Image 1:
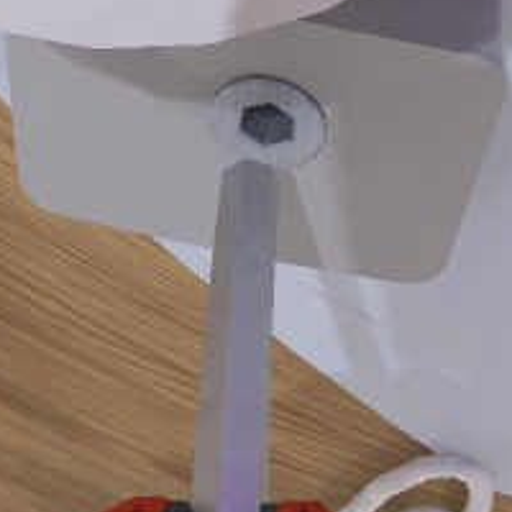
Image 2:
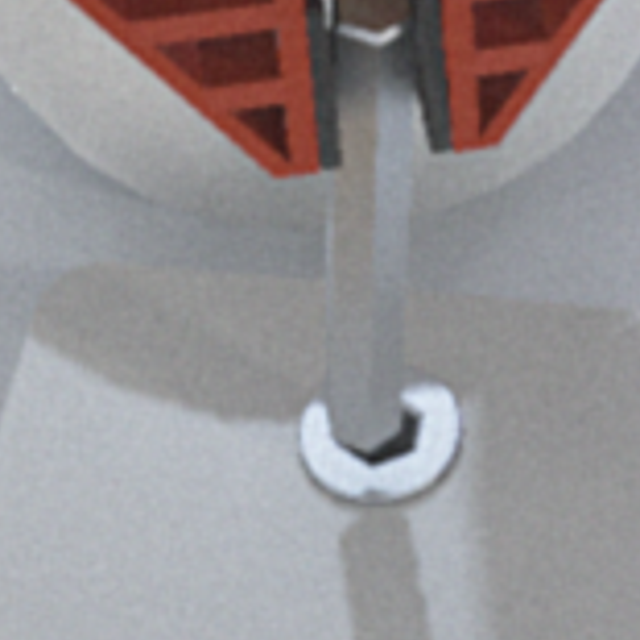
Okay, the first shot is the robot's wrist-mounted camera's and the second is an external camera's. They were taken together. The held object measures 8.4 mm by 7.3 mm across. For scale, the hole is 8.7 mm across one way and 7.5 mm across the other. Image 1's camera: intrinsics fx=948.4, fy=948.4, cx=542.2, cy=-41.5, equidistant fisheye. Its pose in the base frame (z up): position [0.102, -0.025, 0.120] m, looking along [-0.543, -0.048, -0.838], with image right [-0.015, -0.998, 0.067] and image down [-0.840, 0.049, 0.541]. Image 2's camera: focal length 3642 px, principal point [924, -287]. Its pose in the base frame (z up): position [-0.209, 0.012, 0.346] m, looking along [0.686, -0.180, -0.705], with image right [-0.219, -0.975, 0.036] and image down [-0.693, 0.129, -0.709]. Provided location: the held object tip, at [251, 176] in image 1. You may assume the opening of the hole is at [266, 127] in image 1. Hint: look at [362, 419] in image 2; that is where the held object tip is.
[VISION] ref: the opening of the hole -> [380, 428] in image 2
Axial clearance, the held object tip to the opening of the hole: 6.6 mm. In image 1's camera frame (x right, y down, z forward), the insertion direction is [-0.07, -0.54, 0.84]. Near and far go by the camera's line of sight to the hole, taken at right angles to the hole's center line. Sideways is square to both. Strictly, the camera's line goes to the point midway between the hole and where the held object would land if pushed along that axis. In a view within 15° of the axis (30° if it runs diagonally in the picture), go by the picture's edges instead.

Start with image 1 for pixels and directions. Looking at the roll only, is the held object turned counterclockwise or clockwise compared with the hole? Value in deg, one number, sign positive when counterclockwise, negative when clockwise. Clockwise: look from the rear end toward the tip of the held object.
18
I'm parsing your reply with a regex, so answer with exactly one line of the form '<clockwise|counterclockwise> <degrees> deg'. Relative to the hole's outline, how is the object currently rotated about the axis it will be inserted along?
counterclockwise 18 deg
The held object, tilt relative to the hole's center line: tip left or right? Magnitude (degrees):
5 degrees left
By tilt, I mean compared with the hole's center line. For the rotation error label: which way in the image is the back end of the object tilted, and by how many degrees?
Right, 5°
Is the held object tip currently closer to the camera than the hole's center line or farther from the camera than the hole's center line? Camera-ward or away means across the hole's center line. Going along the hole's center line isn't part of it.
Farther
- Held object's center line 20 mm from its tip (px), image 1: [241, 292]
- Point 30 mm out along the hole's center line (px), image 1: [230, 297]
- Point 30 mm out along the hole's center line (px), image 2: [359, 254]
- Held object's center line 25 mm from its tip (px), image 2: [366, 275]
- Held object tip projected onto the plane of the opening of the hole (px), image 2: [367, 456]
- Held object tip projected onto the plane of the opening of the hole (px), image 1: [259, 143]
